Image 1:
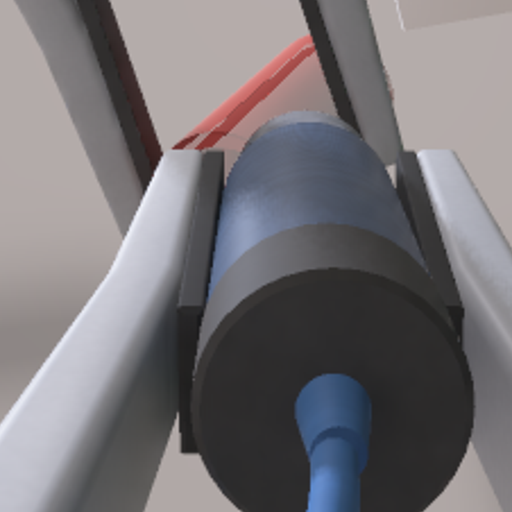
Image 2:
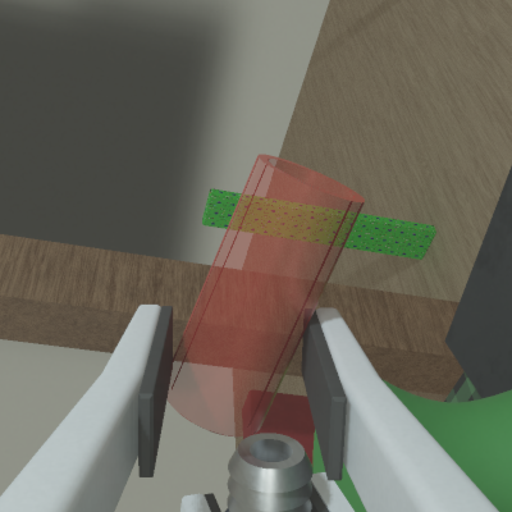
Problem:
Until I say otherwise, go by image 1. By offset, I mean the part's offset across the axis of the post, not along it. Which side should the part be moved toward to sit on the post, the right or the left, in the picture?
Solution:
right
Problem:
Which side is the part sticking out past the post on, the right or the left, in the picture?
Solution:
left
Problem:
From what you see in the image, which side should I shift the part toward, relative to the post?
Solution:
The right
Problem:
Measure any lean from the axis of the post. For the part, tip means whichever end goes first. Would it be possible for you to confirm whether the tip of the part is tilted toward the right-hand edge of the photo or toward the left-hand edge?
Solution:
It is tilted toward the left-hand edge.
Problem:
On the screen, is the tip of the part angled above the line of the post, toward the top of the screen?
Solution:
No
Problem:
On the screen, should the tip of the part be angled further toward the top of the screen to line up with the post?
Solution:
Yes
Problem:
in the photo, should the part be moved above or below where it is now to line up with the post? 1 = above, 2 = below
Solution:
1
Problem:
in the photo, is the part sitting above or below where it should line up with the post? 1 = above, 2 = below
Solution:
2
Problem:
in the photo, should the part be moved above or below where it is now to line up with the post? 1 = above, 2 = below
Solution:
1
